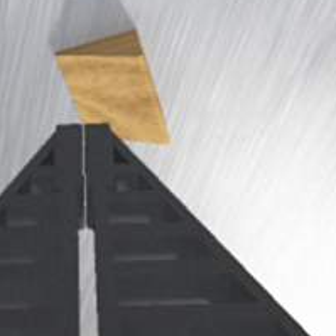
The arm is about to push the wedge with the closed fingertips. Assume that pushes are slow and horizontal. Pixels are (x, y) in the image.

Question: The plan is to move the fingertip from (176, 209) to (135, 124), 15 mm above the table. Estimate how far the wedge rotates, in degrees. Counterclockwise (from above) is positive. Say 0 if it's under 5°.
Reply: 0
